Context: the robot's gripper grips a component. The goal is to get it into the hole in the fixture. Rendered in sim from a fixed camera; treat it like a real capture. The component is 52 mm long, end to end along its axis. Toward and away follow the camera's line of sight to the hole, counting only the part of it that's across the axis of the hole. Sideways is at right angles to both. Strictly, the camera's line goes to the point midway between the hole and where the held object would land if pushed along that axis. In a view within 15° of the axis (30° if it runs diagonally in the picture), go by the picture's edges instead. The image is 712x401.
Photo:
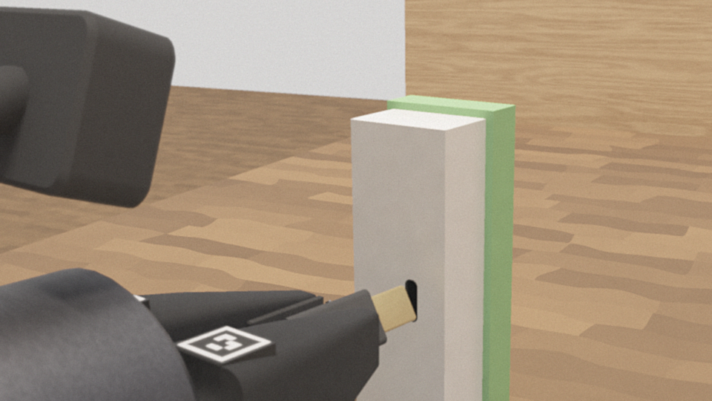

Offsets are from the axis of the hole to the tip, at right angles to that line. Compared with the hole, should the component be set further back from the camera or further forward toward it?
Further back
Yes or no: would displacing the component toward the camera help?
No
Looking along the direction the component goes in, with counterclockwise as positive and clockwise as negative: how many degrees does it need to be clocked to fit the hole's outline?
-28°
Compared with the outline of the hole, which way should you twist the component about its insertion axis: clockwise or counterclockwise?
Twist it clockwise.
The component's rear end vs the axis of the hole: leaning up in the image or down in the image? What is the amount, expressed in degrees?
Up, 3°
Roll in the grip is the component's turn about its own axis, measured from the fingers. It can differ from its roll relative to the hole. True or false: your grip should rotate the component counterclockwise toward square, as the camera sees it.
False
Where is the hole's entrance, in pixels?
[411, 300]
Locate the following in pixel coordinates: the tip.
[407, 302]
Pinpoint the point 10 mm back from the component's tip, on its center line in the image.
[387, 310]
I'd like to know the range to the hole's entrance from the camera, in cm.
32.9 cm
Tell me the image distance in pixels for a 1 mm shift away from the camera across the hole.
2.3
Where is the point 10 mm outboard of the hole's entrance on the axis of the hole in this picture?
[393, 309]
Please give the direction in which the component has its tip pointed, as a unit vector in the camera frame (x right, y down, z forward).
[0.65, -0.18, 0.74]
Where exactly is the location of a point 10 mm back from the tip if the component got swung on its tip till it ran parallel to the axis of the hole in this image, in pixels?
[389, 311]
